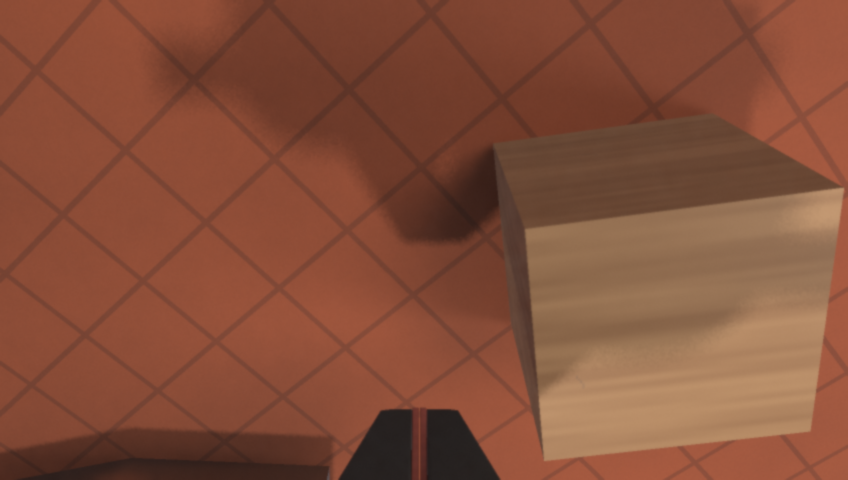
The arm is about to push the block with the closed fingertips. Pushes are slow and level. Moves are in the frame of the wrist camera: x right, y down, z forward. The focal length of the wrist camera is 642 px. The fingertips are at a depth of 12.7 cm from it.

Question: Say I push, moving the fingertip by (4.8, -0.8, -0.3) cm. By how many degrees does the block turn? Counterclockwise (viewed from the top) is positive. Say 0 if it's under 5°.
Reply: 36

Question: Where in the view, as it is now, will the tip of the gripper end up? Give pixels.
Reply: (667, 383)

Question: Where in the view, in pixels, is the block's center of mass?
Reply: (635, 272)
